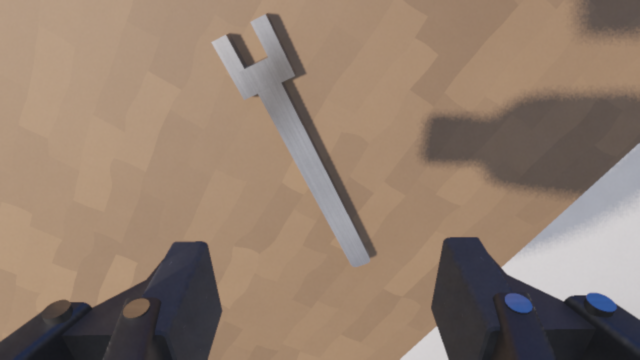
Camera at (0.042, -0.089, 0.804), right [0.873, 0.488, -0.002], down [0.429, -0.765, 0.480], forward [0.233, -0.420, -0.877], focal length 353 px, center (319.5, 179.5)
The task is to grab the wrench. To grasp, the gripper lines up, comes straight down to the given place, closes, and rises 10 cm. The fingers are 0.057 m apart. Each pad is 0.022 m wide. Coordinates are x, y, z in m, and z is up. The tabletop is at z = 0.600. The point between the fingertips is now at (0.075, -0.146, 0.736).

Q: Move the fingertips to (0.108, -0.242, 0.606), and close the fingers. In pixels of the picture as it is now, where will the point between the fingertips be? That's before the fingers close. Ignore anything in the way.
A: (296, 251)

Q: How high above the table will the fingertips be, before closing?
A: 0.006 m

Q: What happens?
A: A finger hits the wrench on the way in.
